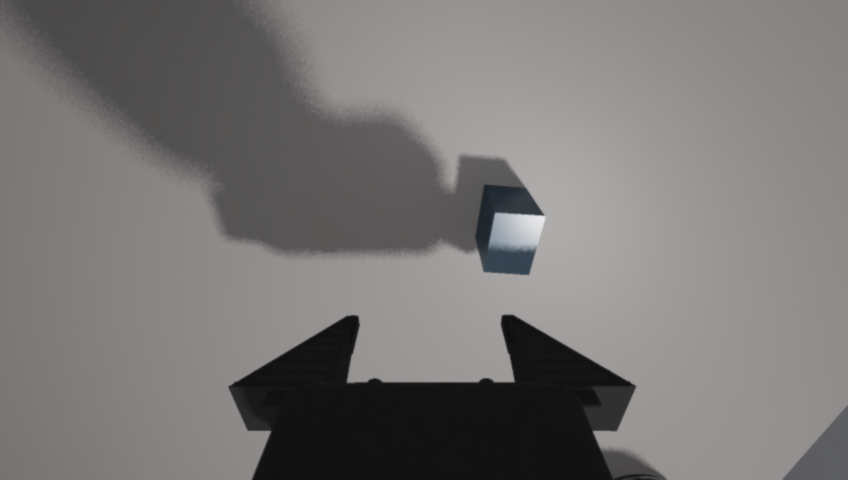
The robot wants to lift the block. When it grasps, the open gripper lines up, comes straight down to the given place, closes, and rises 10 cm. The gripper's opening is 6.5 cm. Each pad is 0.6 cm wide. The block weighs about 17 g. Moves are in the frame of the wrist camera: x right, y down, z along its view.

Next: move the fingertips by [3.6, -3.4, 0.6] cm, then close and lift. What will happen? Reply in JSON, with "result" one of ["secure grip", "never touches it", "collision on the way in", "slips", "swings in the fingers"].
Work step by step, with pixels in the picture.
Open fingertips: [437, 247] and [574, 245]
Their height above the table: 1.5 cm
Way in: clear.
The fingers overlap it by 1.6 cm from their tips.
Width at the pads: 1.9 cm
Once gripped, the pads press on it head-on.
Weight: about 17 g
Center of mass: [505, 228], 1.0 cm horizontally from the middle of where it's gripped
The pads can hold that.
Answer: {"result": "secure grip"}

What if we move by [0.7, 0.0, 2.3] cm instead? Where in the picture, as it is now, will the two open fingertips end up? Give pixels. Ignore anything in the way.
[381, 310] and [504, 309]

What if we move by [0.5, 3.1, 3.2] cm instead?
[378, 362] and [496, 362]
